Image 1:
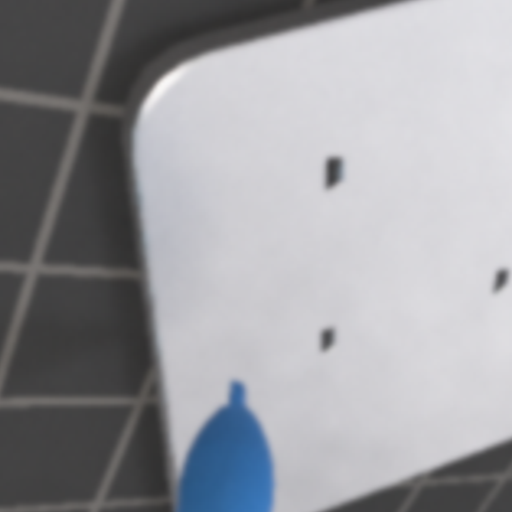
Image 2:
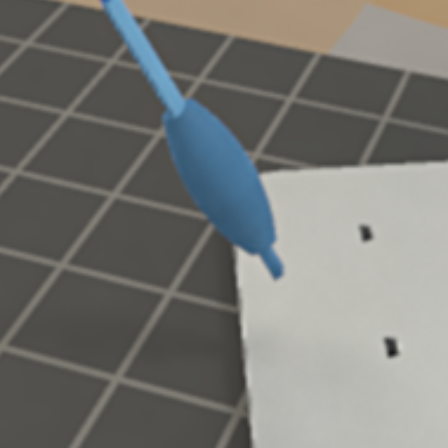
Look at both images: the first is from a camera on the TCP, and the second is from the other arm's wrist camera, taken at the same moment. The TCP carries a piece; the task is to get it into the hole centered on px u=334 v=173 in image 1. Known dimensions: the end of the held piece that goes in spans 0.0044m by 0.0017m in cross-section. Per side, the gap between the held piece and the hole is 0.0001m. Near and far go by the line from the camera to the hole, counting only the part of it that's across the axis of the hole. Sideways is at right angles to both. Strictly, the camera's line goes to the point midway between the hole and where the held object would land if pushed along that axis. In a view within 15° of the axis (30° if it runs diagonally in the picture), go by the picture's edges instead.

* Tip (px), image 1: [238, 393]
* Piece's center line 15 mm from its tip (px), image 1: [229, 471]
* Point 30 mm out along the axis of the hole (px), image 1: [462, 349]
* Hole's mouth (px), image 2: [366, 232]
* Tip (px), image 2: [279, 272]
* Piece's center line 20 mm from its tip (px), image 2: [216, 171]
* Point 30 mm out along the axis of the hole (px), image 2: [375, 93]
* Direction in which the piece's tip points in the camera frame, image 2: [0.45, 0.79, 0.41]
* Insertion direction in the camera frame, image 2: [-0.03, 0.78, 0.63]
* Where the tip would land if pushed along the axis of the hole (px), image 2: [279, 317]
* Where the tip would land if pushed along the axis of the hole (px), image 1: [205, 337]
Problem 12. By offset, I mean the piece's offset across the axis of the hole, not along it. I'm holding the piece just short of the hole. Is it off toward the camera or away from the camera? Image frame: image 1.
It's off away from the camera.
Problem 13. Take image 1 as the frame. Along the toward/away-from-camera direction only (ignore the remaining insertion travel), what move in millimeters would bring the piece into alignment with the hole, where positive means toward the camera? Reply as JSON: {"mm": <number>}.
{"mm": 11.1}
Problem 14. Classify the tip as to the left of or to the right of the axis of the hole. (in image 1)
Left
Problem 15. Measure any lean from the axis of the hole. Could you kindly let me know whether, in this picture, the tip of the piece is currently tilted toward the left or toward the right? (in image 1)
The tip is tilted toward the right.
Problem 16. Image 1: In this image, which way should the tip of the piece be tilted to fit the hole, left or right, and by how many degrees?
Left, 19 degrees
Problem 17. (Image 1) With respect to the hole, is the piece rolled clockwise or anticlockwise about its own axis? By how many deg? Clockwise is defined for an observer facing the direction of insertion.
Unclear from this view: probably between 11° clockwise and 18° anticlockwise. A closer look or another angle would help.
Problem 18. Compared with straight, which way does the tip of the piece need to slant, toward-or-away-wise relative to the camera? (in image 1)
Toward the camera
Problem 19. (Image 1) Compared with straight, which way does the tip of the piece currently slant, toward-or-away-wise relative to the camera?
Away from the camera
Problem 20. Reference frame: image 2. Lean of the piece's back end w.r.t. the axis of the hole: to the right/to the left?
Left
